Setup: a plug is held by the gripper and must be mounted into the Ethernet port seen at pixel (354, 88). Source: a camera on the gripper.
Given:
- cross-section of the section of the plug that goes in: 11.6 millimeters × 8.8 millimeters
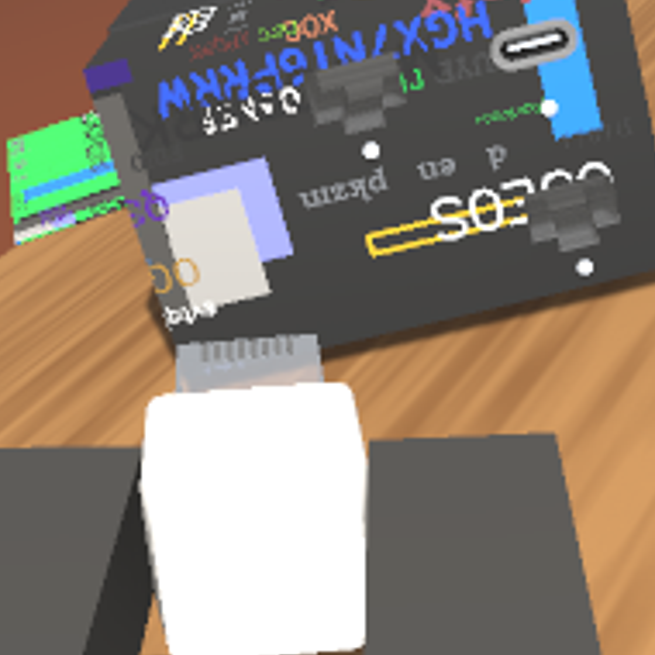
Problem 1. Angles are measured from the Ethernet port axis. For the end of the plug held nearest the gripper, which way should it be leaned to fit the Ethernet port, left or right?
left
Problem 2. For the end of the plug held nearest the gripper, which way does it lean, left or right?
right
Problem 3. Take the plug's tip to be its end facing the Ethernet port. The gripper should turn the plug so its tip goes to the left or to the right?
So the tip goes to the right.
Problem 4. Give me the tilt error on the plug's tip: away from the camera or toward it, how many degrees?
Away from the camera, 2.8°
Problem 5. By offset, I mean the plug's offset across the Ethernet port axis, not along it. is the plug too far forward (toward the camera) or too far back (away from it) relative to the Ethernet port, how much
too far back, 7 mm
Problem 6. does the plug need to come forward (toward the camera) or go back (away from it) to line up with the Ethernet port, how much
forward, 7 mm
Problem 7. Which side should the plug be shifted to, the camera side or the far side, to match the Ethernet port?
The camera side, 7 mm.
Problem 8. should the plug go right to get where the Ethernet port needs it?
yes
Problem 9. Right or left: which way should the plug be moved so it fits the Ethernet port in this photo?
right
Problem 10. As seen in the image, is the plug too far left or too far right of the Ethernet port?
Too far left
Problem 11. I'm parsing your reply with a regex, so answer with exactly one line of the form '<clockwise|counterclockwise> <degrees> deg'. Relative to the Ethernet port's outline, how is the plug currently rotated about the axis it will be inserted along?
clockwise 12.1 deg
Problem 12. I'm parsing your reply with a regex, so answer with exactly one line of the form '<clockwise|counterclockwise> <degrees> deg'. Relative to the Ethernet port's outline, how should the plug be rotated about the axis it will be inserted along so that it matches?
counterclockwise 12.1 deg
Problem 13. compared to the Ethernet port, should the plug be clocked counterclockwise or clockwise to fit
counterclockwise
